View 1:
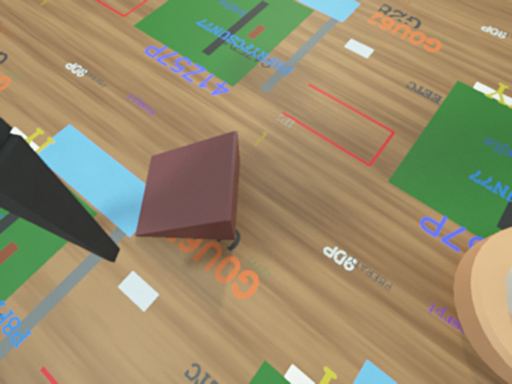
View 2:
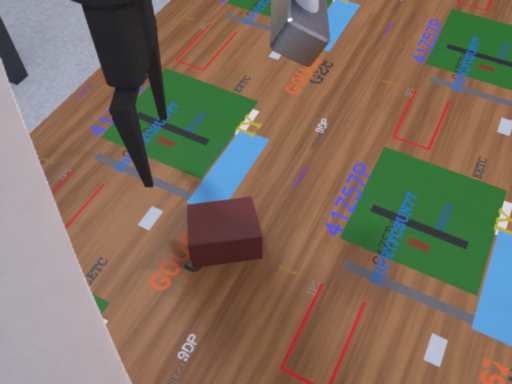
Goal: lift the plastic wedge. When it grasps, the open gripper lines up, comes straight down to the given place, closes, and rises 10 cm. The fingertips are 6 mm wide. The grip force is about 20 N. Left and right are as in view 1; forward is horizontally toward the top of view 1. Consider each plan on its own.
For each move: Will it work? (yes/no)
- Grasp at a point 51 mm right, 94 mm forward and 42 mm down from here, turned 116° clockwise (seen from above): no
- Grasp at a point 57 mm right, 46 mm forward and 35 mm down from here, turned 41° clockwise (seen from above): no
